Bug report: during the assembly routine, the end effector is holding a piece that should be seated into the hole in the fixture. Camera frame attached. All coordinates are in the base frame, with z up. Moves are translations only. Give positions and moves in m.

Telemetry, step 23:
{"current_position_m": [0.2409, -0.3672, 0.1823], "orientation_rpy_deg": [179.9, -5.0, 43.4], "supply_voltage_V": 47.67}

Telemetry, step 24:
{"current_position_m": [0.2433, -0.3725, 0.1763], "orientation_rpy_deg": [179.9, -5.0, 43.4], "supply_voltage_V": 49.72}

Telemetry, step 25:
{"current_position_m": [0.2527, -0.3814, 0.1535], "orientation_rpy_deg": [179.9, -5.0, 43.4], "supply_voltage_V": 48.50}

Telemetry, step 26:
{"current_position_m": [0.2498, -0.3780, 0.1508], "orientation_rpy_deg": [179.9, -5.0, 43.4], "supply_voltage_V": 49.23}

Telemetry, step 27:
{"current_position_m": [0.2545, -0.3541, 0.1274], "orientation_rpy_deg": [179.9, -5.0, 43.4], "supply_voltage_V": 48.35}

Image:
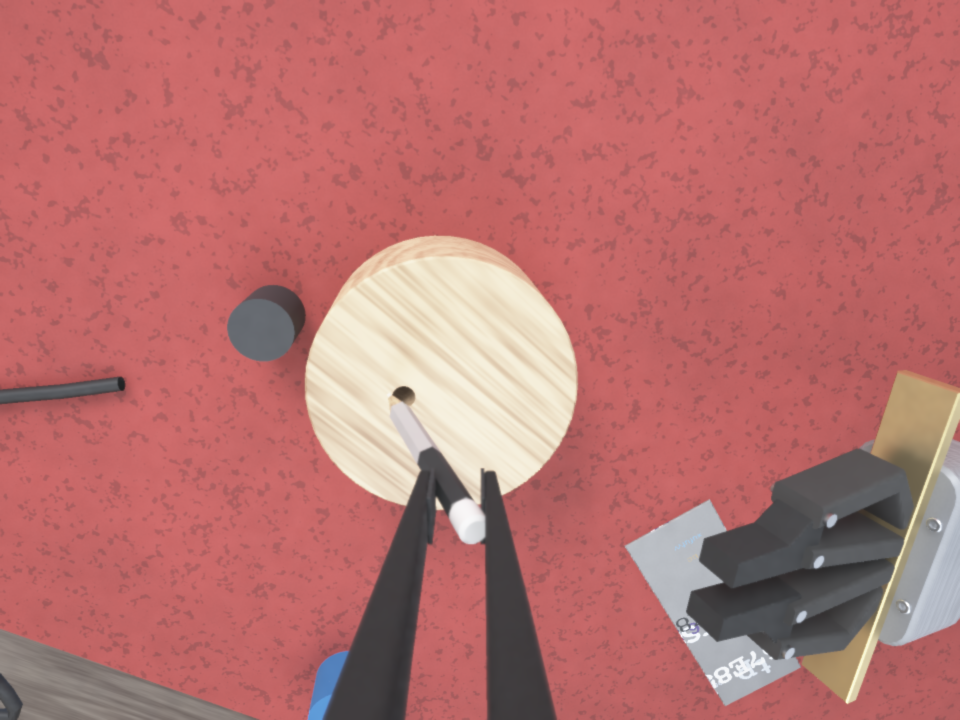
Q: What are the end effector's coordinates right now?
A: [0.2545, -0.3541, 0.1274]

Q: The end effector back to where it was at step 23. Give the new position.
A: [0.2409, -0.3672, 0.1823]
